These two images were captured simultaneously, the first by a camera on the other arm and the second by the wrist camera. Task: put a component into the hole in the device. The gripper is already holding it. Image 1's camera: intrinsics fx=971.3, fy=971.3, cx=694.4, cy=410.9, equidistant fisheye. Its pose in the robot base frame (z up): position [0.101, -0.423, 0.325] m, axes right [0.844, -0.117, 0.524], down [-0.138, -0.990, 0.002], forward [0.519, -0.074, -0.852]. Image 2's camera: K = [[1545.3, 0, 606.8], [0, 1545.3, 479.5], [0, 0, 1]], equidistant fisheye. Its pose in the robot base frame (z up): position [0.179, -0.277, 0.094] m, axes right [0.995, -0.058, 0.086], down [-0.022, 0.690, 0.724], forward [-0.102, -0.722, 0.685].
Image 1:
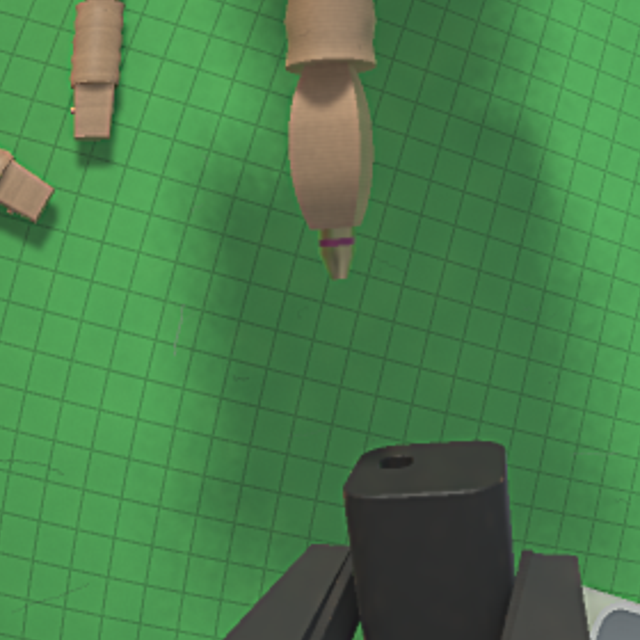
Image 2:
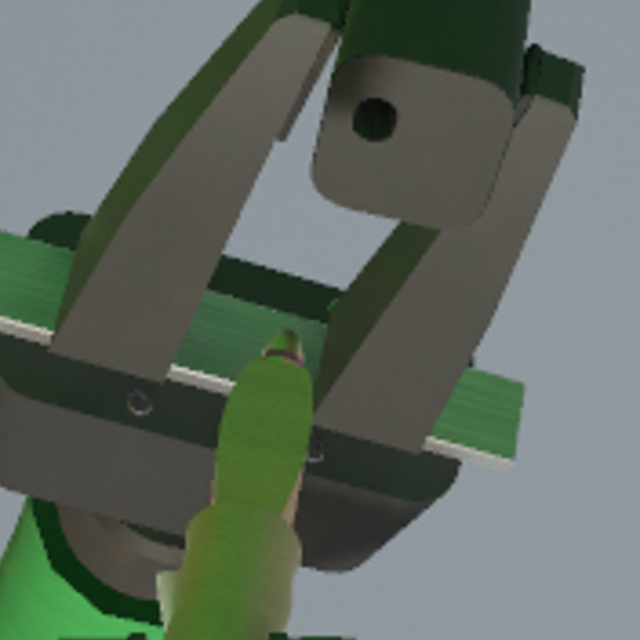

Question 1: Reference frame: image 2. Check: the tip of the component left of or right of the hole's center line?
Left
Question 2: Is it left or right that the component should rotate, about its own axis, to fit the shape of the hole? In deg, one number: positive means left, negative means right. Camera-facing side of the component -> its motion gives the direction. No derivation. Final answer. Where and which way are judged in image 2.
-1
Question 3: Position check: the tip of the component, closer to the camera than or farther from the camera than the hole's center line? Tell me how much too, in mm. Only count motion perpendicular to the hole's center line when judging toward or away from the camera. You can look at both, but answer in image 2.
9.3 mm farther
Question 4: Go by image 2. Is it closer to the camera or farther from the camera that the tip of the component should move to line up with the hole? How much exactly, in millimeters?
9.3 mm closer
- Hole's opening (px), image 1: (396, 462)
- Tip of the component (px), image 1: (339, 278)
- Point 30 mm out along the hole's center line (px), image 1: (380, 257)
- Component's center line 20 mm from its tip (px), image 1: (332, 128)
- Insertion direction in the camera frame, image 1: [0.02, 0.97, 0.23]
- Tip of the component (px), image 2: (287, 338)
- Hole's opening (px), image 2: (375, 120)
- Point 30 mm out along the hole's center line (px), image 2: (335, 304)
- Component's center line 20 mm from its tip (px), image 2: (256, 483)
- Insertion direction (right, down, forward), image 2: [0.04, -0.81, 0.58]
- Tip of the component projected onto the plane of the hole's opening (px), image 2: (327, 166)
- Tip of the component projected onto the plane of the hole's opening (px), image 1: (357, 482)
